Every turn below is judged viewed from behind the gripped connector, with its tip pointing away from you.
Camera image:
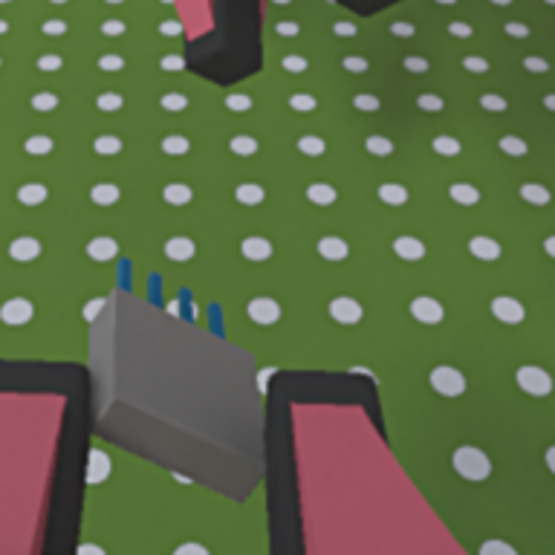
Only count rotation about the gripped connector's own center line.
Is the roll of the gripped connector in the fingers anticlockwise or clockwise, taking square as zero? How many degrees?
Clockwise, 30 degrees
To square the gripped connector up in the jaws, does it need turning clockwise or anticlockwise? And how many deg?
Anticlockwise, 30 degrees
